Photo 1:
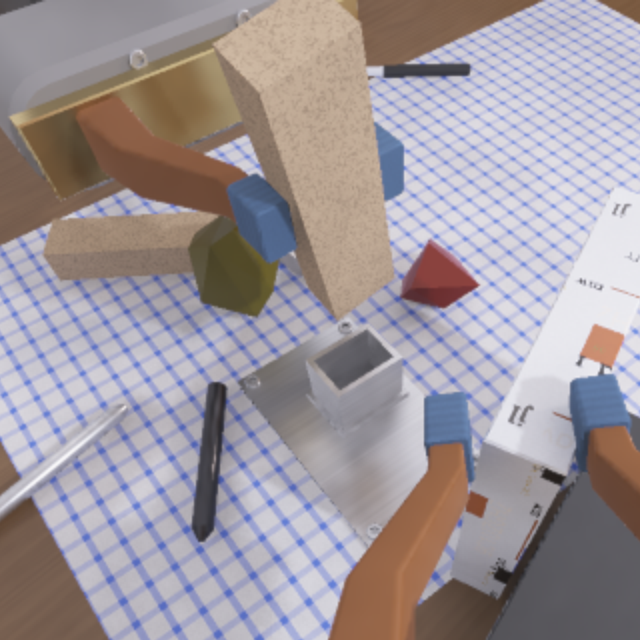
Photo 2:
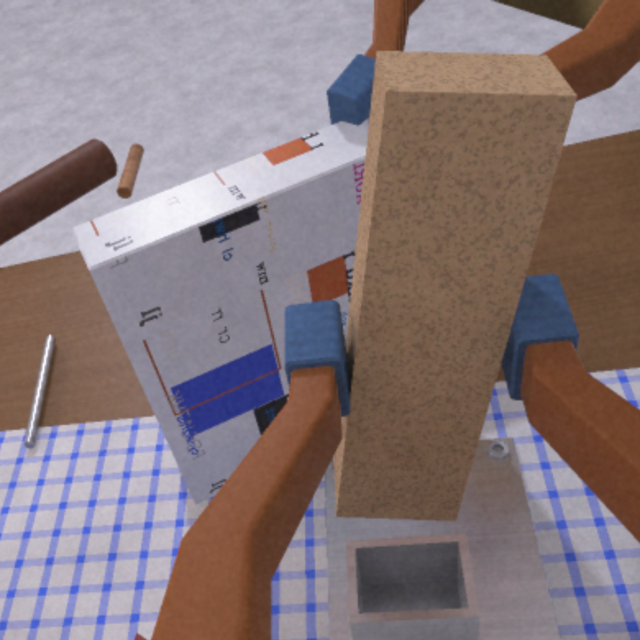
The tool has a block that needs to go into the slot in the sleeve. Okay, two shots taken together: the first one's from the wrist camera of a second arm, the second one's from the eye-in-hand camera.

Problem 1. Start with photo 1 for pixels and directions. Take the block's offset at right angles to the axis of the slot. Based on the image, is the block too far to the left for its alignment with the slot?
No

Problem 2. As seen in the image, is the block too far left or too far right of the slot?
Too far right

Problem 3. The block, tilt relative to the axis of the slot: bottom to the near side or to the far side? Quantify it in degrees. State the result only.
far side, 12 degrees

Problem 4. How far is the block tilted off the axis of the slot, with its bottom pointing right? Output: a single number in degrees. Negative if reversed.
5

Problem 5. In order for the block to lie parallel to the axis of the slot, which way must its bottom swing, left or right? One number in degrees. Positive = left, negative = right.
5
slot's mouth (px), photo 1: [353, 358]
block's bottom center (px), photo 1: [351, 283]
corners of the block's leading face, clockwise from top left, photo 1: [308, 288], [365, 247], [394, 278], [337, 321]
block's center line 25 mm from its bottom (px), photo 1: [338, 234]
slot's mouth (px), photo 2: [409, 576]
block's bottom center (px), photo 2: [392, 489]
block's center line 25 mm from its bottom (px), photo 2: [409, 400]
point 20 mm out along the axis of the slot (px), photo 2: [406, 534]
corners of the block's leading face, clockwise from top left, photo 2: [333, 459], [444, 463], [456, 521], [336, 517]
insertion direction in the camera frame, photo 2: [0.18, 0.65, 0.74]
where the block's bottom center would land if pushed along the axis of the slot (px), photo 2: [400, 575]
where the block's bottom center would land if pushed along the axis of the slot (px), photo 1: [359, 356]
